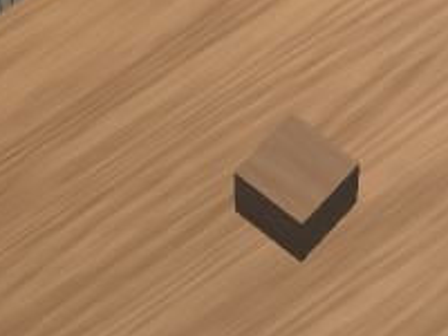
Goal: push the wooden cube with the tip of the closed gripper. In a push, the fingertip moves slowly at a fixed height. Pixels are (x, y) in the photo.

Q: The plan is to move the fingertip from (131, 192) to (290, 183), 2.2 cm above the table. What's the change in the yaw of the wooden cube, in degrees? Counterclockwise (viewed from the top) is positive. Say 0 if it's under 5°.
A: 0
